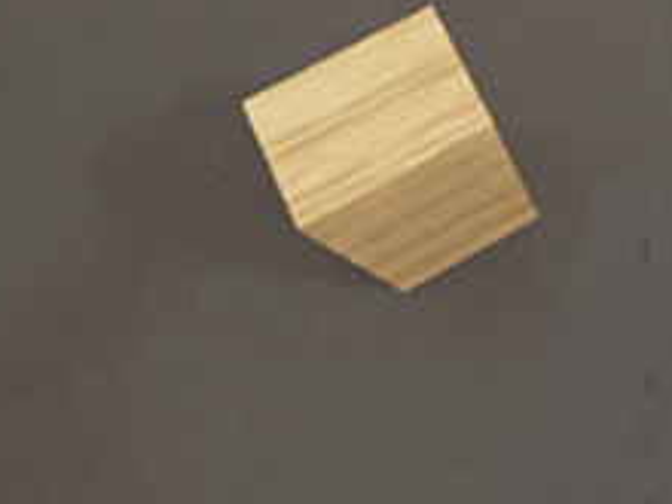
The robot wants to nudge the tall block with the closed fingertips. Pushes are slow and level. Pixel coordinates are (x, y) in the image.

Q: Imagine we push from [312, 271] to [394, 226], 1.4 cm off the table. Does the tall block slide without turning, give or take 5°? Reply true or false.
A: true
